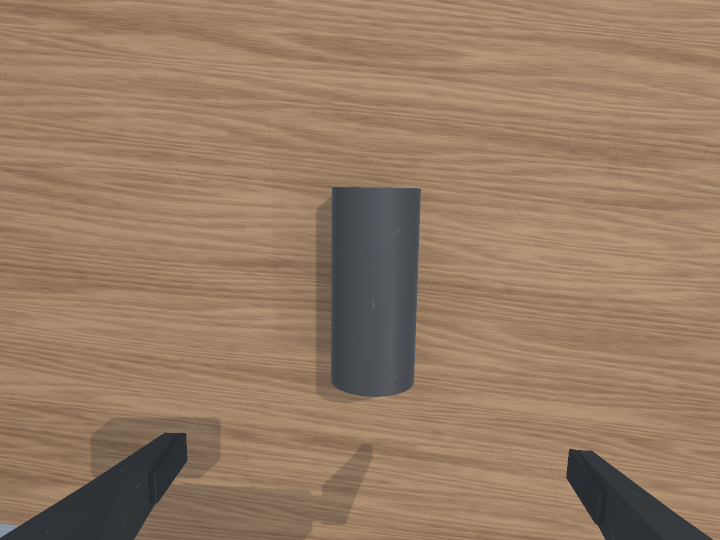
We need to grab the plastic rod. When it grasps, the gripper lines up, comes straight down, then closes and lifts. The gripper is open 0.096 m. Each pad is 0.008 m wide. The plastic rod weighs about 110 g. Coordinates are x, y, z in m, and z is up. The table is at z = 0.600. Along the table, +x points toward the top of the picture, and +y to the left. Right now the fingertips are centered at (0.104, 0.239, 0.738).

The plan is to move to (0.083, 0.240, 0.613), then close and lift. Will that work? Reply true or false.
true
